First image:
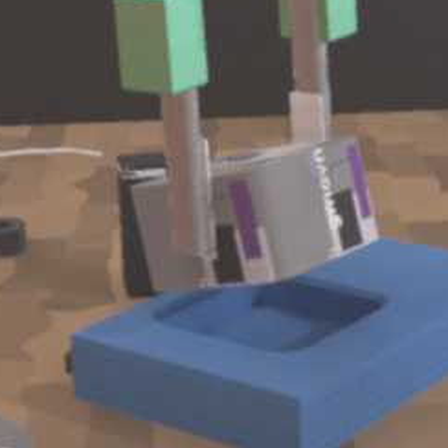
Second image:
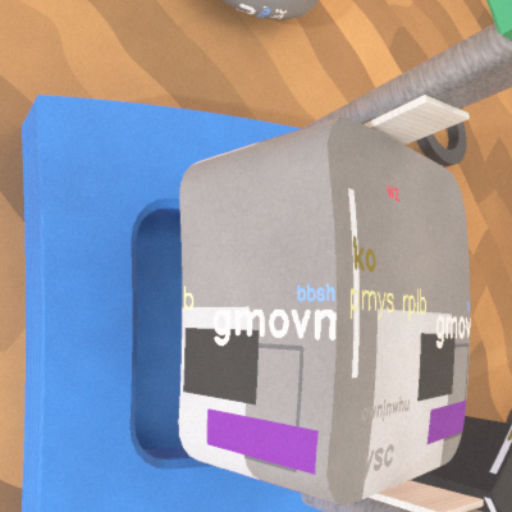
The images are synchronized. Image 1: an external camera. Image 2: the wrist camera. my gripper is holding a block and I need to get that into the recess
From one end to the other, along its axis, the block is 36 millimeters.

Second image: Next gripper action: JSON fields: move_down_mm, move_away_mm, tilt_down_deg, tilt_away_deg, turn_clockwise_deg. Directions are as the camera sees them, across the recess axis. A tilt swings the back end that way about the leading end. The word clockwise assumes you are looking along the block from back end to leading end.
{"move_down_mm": 5.0, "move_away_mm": 2.7, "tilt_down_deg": -1, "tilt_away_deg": -15, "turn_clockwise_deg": 0}
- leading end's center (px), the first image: (266, 264)
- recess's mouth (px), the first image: (270, 307)
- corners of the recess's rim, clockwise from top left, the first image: (144, 316), (254, 267), (393, 298), (288, 354)
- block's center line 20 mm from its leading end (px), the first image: (253, 206)
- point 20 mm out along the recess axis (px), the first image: (268, 251)
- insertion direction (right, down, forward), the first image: [0.03, 0.97, 0.23]
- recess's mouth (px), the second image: (248, 334)
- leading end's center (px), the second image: (279, 312)
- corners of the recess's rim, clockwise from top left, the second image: (137, 203), (331, 222), (329, 446), (135, 463)
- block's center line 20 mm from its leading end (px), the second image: (352, 313)
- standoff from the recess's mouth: 17.5 mm
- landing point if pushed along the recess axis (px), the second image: (239, 314)
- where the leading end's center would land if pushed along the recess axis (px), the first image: (268, 313)
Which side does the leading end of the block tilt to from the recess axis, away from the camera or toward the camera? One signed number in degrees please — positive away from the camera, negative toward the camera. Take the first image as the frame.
-10
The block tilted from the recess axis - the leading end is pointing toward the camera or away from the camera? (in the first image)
toward
